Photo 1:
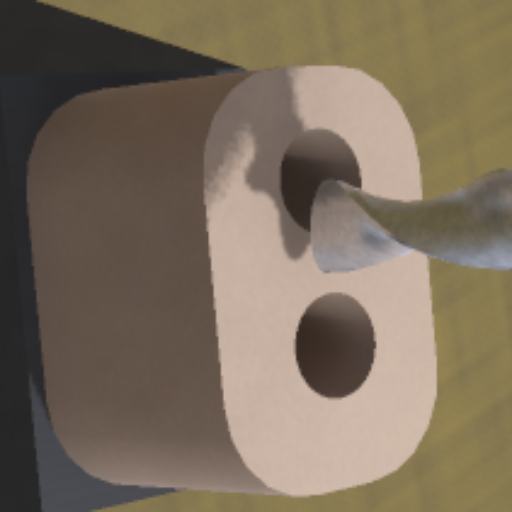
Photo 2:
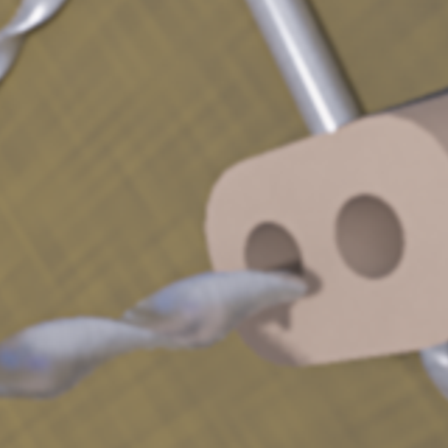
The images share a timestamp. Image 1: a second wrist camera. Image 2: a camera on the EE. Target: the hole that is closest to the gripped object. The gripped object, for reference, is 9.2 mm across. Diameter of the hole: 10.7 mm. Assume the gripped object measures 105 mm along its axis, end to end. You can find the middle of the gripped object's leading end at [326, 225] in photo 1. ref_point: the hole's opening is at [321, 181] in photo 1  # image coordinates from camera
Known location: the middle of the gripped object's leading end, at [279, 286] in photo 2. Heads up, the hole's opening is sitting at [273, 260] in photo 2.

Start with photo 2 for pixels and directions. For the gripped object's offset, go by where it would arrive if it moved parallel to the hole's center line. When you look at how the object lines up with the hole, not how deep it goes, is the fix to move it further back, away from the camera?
Yes
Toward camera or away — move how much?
4.1 mm away from the camera.
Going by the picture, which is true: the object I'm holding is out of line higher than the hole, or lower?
lower
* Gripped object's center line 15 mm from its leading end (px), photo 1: [434, 221]
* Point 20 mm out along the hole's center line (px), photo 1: [463, 171]
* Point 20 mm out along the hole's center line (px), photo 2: [150, 299]
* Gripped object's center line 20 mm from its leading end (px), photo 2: [153, 327]
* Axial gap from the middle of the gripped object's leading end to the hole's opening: 3.9 mm
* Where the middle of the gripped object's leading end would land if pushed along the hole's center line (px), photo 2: [302, 279]
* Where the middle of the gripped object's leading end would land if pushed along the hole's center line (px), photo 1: [300, 227]
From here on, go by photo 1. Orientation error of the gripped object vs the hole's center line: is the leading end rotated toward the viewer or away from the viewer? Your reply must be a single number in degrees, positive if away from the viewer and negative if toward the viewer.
0
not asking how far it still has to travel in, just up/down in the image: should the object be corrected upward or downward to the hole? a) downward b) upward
b
